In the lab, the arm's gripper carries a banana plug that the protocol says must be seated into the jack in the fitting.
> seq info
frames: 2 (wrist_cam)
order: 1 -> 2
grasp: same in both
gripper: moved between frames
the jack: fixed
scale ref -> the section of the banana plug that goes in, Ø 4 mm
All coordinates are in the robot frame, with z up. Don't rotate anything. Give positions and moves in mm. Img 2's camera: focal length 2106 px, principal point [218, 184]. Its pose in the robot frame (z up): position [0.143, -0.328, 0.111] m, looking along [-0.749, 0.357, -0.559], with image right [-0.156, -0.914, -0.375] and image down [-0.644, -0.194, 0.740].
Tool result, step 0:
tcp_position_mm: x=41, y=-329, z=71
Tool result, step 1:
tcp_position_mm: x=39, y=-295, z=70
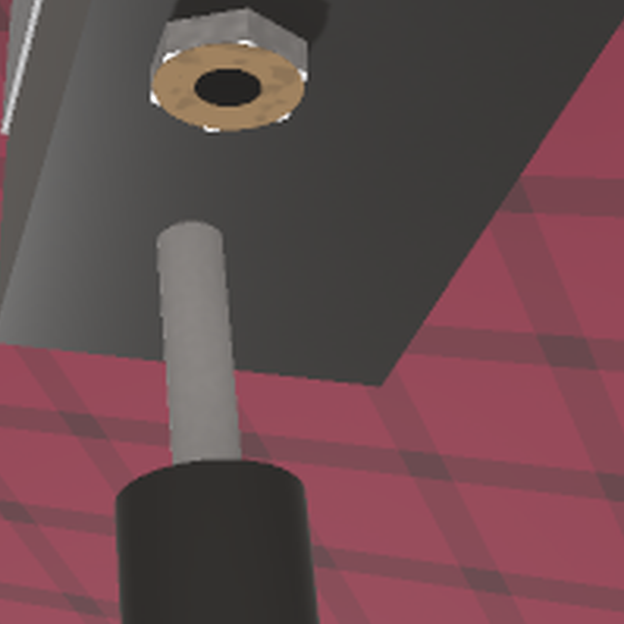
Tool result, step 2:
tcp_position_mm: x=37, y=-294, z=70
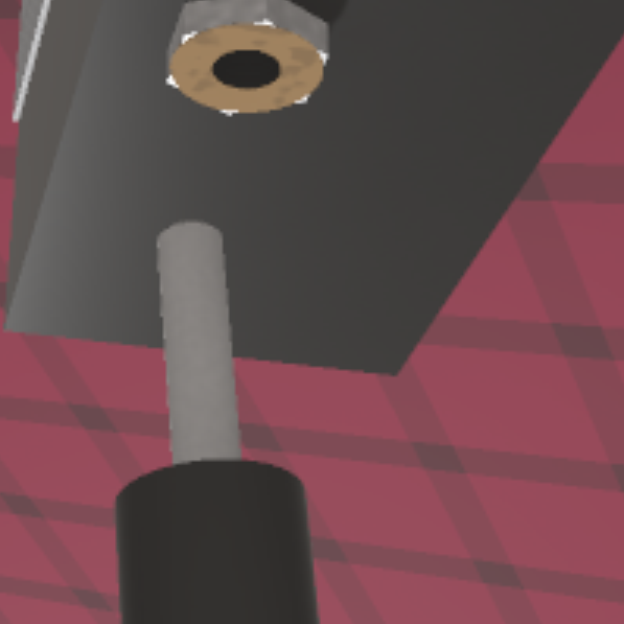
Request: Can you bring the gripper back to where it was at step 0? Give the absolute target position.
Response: x=41, y=-329, z=71
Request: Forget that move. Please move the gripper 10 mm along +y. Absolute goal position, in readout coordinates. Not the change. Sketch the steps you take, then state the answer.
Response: Now at x=37, y=-294, z=70
Move by x=0, y=10, z=0
x: 37 + 0 = 37
y: -294 + 10 = -284
z: 70 + 0 = 70
Final answer: x=37, y=-284, z=70
